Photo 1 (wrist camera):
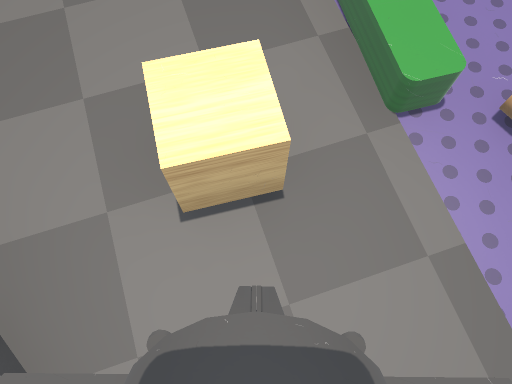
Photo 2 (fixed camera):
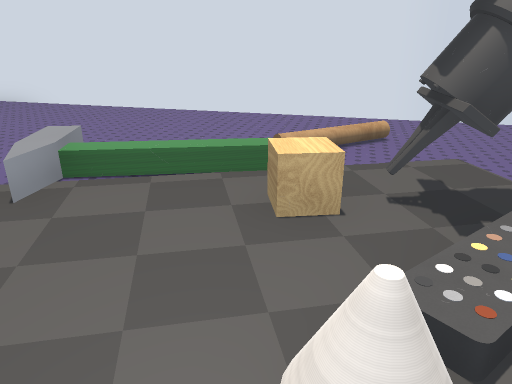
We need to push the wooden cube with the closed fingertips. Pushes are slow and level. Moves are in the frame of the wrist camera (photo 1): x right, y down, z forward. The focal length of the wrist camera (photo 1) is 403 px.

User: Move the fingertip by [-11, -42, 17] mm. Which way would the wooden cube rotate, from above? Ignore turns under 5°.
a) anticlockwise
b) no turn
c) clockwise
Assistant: b

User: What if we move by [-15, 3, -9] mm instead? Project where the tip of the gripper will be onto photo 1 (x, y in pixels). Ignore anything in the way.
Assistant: [209, 307]
